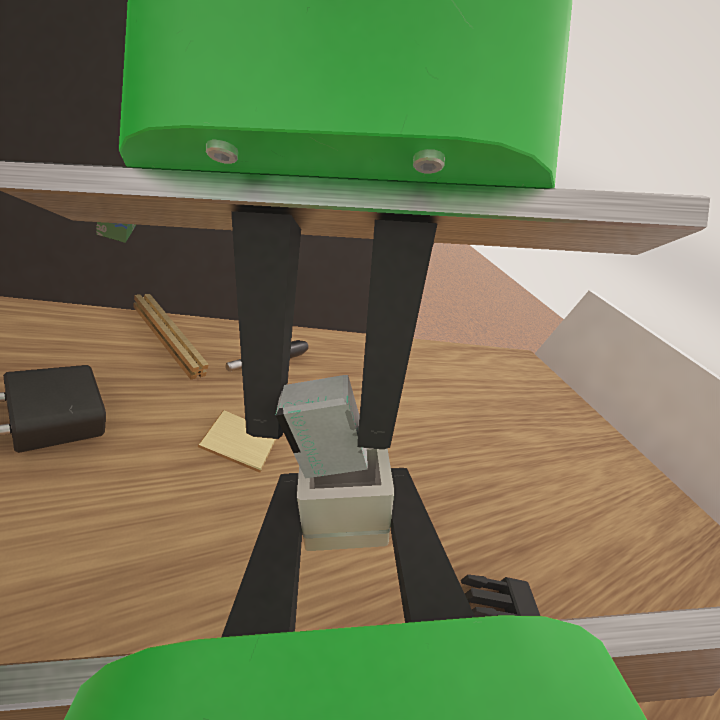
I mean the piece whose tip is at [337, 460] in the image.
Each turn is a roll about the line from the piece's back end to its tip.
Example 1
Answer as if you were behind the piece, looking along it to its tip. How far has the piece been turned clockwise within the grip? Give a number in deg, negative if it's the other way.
-8
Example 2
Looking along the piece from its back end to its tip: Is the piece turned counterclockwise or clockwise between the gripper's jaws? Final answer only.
counterclockwise
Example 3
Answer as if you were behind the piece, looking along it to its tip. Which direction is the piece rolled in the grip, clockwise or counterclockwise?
counterclockwise
